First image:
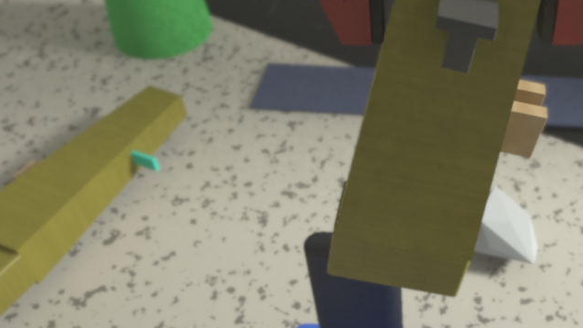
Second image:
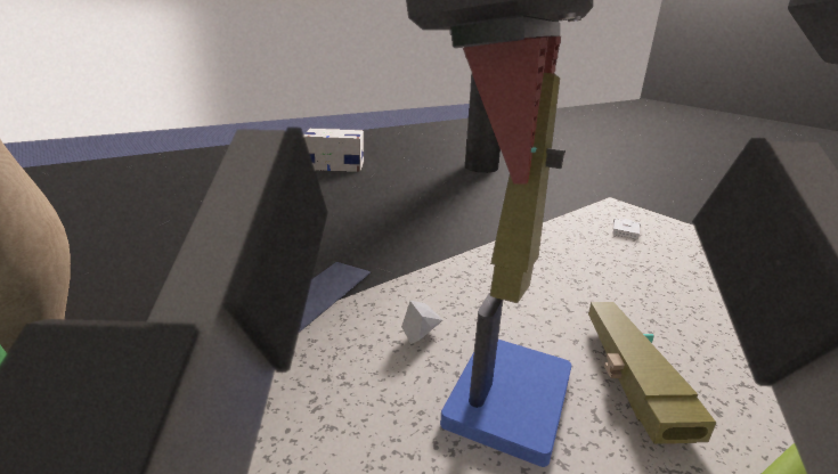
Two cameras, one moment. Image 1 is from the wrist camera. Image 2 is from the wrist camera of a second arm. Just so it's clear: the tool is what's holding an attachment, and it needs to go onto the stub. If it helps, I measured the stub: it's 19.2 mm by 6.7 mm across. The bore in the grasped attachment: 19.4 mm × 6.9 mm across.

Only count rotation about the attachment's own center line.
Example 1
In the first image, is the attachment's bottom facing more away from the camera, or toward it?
Away
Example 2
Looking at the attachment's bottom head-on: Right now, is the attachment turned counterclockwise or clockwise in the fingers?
Counterclockwise
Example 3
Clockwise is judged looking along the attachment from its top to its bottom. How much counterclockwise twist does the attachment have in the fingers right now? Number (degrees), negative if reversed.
-5
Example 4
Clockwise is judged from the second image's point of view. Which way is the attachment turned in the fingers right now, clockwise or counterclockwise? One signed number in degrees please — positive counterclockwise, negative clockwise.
-5
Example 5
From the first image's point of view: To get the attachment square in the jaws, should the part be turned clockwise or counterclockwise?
Counterclockwise
